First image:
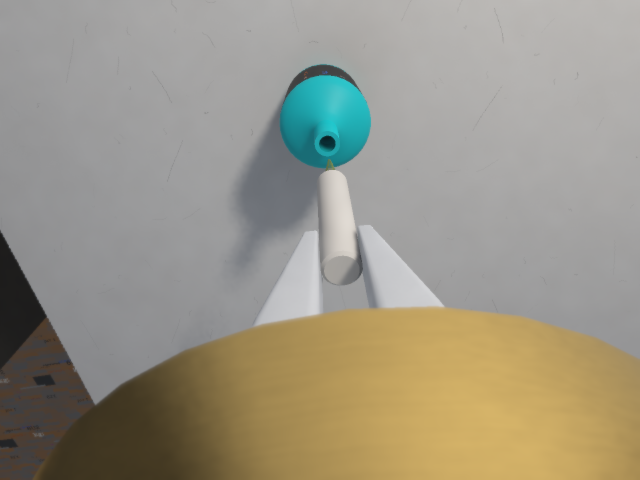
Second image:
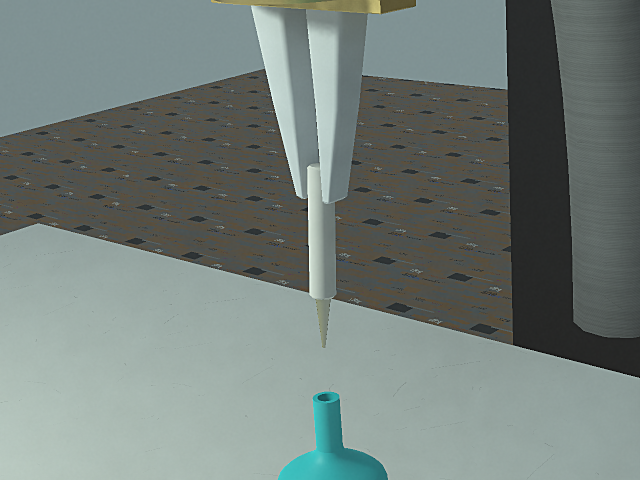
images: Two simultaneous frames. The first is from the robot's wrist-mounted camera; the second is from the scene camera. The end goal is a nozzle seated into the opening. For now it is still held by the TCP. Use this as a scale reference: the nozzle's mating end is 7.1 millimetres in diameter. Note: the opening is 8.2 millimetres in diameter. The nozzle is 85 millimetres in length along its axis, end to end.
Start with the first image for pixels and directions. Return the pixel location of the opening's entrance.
(327, 143)
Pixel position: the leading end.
(329, 160)
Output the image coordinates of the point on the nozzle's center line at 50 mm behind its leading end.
(335, 213)
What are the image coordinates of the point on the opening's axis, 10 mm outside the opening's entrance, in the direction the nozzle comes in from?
(328, 149)
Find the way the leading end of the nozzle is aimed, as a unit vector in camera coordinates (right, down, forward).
[-0.02, -0.52, 0.86]
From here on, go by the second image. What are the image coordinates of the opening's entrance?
(326, 397)
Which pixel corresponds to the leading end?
(323, 347)
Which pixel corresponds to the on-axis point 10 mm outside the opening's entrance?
(324, 377)
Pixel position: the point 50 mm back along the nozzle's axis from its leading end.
(322, 241)
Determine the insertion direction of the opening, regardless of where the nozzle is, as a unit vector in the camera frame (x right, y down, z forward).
[0.07, 0.95, 0.31]
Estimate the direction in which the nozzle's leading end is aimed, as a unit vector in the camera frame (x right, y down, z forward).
[0.02, 0.97, 0.26]
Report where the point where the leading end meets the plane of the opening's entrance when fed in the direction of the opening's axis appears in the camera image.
(327, 396)
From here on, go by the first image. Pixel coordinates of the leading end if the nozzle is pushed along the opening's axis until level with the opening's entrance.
(327, 145)
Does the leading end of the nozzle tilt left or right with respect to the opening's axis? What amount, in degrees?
0°
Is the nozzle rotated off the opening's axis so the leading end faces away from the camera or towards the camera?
towards
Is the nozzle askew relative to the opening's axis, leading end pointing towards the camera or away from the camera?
towards
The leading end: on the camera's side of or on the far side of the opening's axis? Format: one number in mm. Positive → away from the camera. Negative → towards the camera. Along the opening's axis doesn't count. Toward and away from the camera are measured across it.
+0.9
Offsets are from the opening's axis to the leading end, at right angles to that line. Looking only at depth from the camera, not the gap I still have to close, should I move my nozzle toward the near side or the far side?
Toward the near side.
